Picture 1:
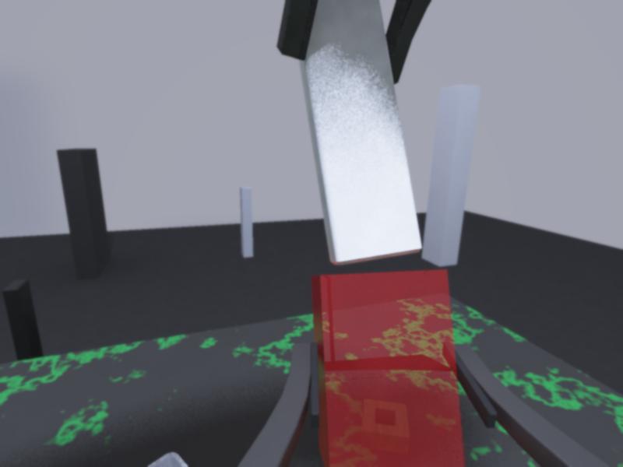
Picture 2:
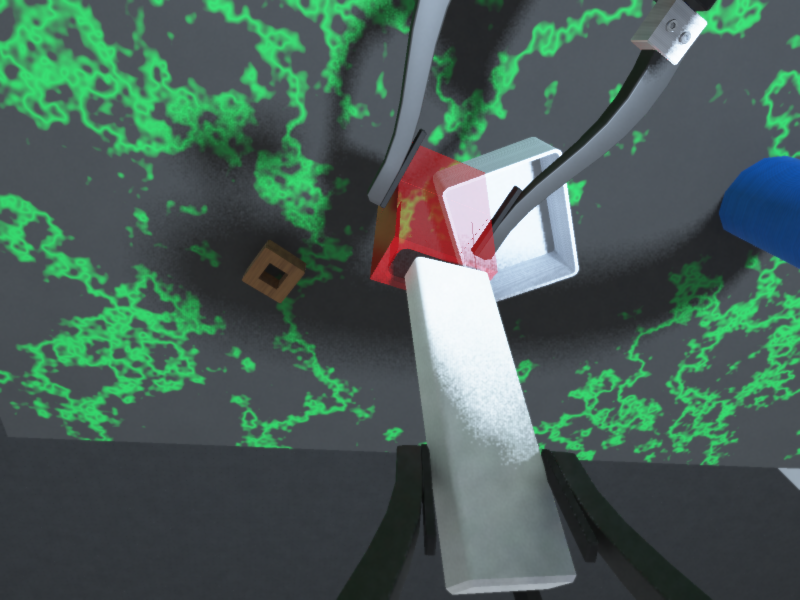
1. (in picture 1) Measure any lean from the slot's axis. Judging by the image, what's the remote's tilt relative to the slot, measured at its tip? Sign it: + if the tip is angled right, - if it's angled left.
5°

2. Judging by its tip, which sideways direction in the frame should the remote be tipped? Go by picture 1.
Left

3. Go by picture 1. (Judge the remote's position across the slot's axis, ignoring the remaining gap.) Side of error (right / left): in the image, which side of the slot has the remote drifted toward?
Right

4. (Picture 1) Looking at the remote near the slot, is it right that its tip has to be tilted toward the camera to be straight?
Yes

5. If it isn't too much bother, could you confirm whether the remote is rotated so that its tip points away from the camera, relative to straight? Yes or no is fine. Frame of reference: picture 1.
Yes

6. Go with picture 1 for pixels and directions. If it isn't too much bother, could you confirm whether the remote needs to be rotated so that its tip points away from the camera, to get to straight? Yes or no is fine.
No

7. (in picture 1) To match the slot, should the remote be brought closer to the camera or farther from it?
Farther

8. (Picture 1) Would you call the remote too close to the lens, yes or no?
Yes
